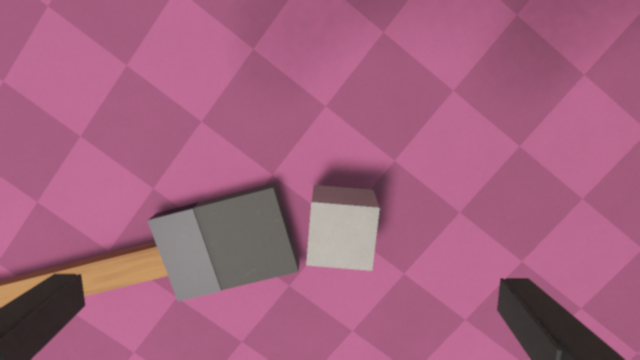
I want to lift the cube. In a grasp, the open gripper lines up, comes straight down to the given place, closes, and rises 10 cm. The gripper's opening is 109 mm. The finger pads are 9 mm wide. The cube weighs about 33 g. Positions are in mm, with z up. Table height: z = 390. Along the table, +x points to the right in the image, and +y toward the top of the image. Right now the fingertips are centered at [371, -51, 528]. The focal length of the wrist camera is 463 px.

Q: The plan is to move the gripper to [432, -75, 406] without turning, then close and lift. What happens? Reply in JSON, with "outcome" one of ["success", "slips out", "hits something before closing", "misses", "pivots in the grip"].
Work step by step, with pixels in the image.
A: Open fingertips: [322, 224] and [528, 226]
Their height above the table: 16 mm
Way in: a finger hits the cube at [321, 227].
Answer: {"outcome": "hits something before closing"}

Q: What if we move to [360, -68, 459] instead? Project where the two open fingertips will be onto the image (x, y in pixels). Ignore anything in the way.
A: [148, 249] and [409, 251]

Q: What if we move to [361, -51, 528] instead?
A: [48, 289] and [461, 293]

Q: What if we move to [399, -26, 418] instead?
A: [254, 135] and [482, 136]

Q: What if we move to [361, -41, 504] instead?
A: [90, 223] and [441, 226]

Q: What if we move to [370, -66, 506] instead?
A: [122, 301] and [465, 305]

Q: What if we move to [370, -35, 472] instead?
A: [153, 179] and [445, 181]
